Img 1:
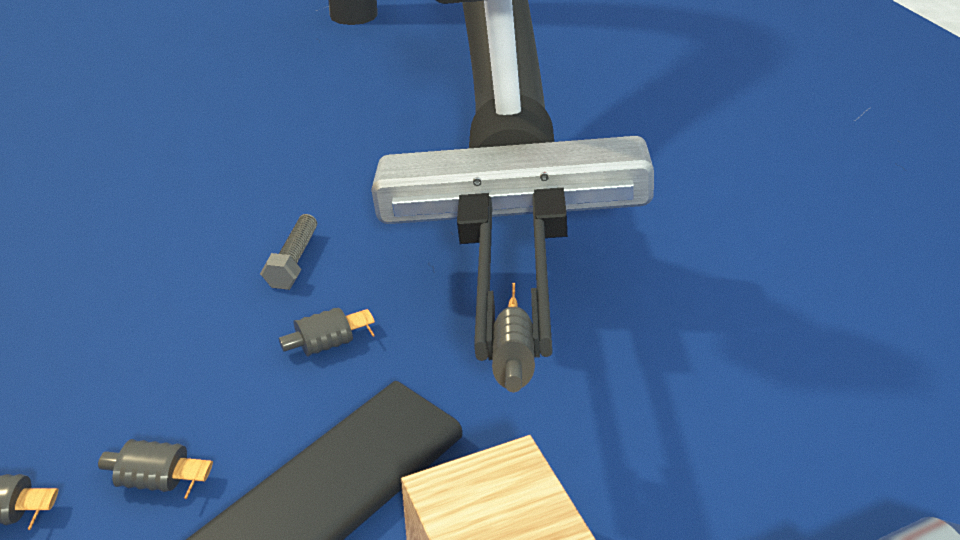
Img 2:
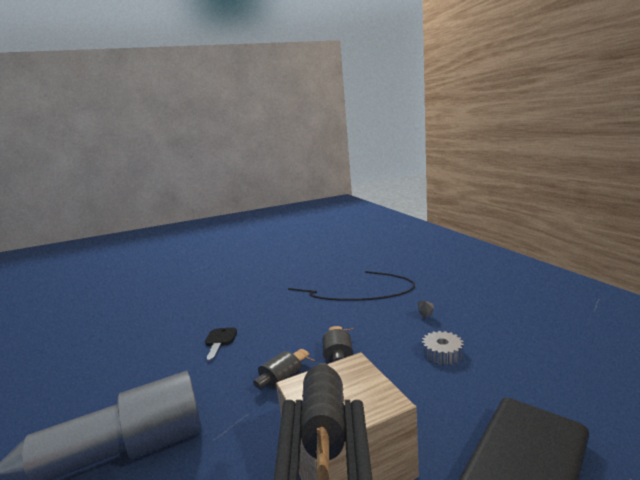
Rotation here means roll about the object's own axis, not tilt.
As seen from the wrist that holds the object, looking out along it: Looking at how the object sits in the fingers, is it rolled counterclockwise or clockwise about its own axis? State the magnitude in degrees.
Counterclockwise, 5.6 degrees
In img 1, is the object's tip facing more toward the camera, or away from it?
Toward
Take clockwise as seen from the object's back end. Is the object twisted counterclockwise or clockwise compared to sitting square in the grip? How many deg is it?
Counterclockwise, 5.6 degrees
